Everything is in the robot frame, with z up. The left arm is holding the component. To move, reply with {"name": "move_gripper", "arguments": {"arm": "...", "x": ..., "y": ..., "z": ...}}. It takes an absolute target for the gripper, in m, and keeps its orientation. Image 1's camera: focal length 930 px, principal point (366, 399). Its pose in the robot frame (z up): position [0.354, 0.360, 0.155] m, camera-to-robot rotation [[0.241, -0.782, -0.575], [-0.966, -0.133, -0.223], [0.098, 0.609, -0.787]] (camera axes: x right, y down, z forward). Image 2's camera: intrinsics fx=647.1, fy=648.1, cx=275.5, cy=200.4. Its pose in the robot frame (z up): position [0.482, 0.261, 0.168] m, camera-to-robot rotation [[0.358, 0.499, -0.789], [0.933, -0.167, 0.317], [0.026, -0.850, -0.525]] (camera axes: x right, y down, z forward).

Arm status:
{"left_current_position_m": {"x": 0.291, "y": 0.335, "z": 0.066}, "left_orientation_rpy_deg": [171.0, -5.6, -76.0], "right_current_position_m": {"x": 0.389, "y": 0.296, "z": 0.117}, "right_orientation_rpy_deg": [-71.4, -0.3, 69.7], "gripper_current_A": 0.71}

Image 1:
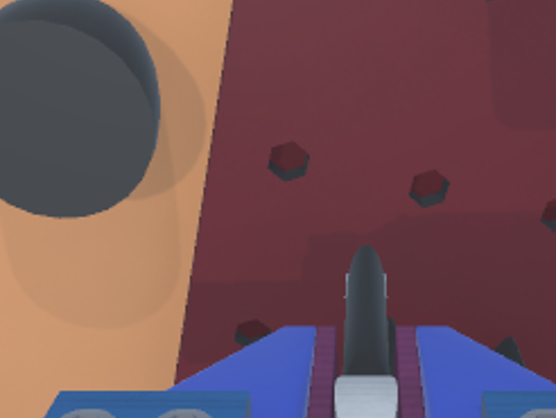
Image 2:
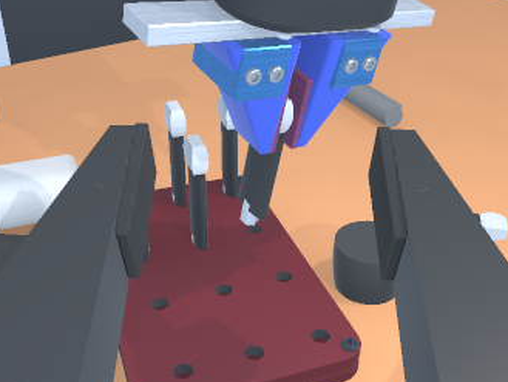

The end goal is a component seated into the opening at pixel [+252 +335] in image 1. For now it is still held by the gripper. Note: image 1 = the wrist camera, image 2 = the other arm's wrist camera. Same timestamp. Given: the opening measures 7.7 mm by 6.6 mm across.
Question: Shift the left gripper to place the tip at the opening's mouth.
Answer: {"name": "move_gripper", "arguments": {"arm": "left", "x": 0.261, "y": 0.348, "z": 0.040}}

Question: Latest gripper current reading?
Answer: 0.71 A
